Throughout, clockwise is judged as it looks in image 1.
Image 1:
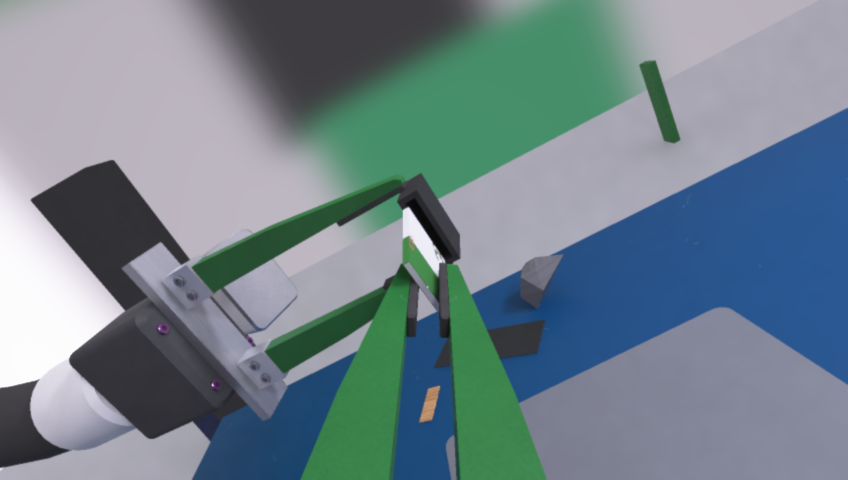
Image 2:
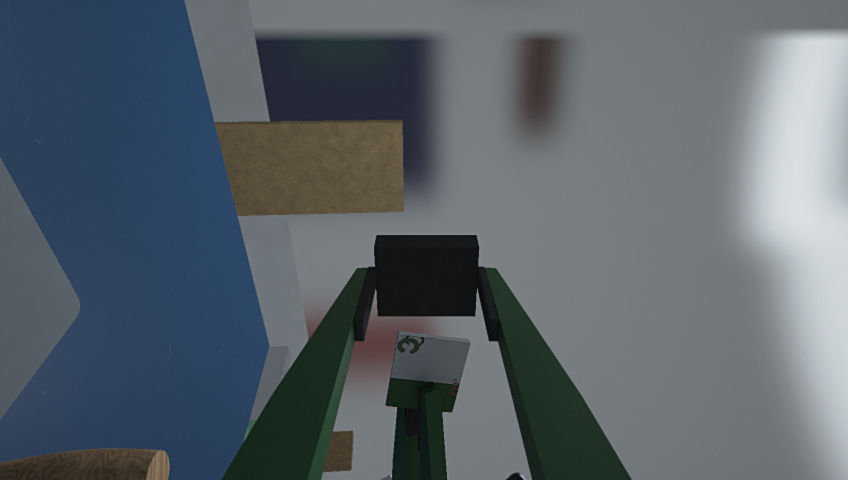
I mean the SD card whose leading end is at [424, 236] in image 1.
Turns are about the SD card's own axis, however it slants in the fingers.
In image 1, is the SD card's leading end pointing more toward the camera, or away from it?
away
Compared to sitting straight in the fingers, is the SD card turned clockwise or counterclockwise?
counterclockwise
